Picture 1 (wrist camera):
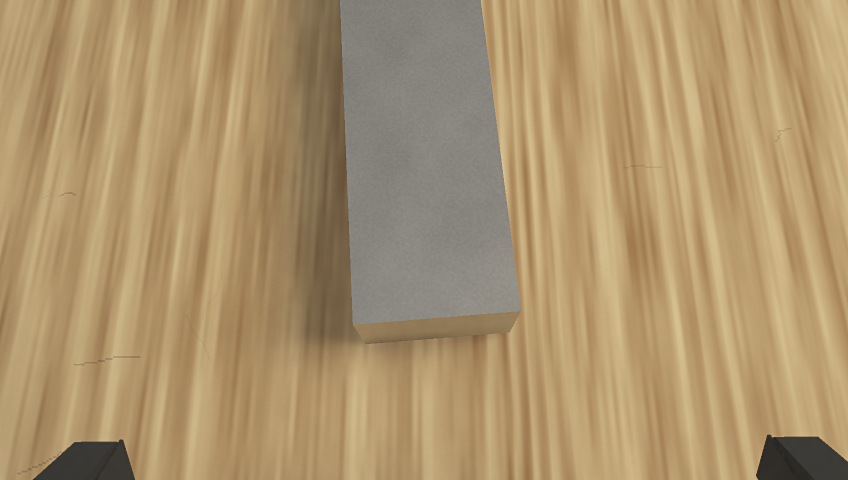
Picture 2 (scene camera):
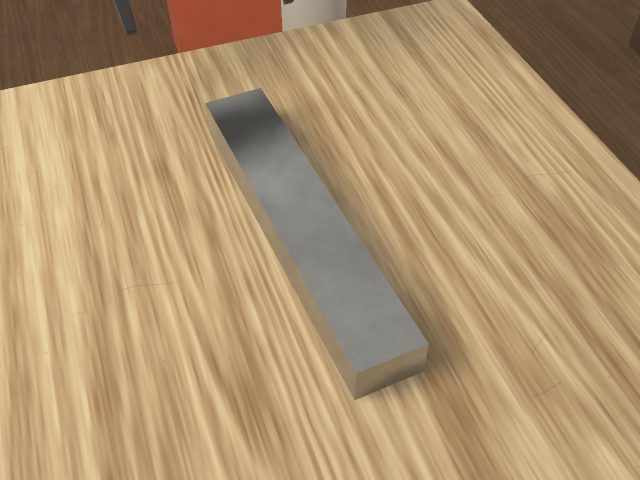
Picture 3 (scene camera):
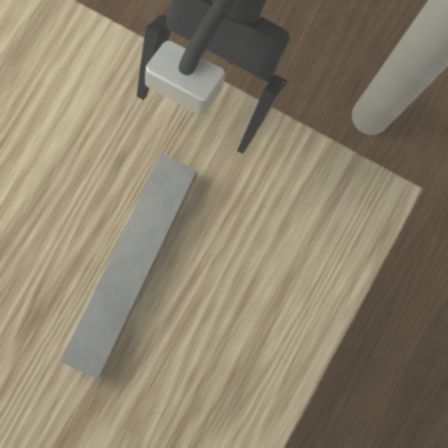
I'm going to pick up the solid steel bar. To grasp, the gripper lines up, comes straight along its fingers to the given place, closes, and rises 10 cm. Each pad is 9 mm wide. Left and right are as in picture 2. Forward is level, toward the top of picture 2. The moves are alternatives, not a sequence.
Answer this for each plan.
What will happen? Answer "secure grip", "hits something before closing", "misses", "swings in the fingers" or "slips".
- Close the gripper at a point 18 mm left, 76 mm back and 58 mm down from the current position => hits something before closing
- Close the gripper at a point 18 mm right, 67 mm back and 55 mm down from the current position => swings in the fingers
